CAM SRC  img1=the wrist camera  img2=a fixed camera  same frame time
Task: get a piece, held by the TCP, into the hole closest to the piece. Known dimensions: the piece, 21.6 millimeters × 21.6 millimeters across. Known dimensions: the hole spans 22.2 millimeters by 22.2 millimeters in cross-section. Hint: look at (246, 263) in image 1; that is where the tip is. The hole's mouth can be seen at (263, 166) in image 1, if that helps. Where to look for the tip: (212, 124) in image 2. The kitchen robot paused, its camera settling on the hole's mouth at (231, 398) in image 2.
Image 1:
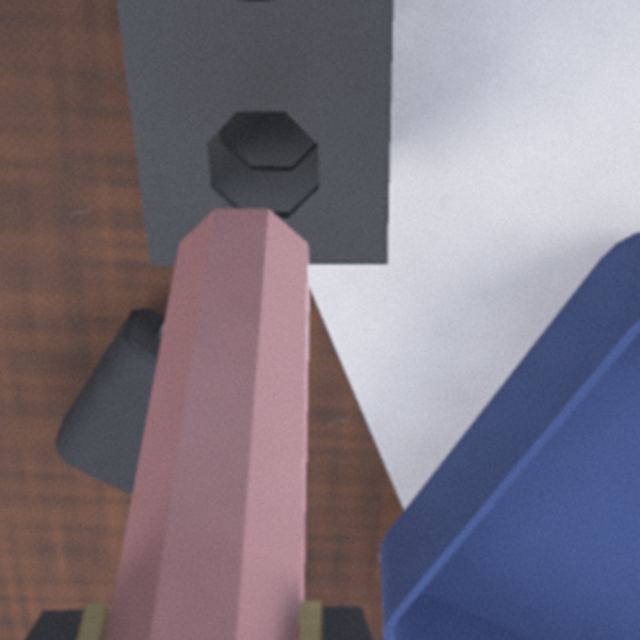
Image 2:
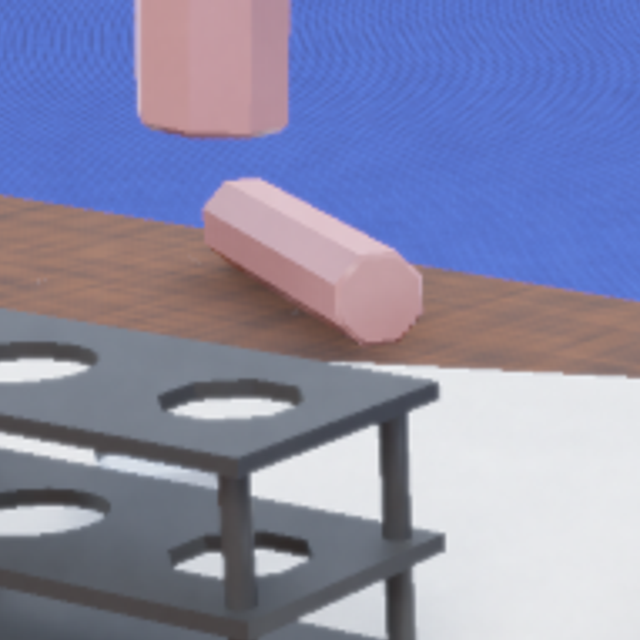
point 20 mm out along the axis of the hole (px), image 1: (258, 206)
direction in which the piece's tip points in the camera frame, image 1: [-0.04, -0.69, 0.73]
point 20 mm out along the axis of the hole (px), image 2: (223, 271)
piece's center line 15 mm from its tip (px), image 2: (212, 23)
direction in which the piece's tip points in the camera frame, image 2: [-0.07, 0.90, 0.42]
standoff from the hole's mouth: 42.6 mm
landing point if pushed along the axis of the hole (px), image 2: (229, 400)
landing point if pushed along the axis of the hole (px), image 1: (259, 168)

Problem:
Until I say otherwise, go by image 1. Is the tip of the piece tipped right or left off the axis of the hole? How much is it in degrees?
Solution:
left, 1.1 degrees

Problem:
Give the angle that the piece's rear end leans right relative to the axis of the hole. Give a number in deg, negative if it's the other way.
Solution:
1.1

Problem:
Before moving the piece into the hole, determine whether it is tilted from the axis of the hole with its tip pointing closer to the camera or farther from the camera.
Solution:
closer

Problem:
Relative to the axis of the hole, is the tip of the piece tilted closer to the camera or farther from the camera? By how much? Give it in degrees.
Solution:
closer, 4.3 degrees

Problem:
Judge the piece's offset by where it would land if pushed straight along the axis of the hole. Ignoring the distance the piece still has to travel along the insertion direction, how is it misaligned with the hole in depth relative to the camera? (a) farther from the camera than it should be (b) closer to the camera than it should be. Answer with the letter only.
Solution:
a

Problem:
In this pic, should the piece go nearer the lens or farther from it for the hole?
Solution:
Nearer
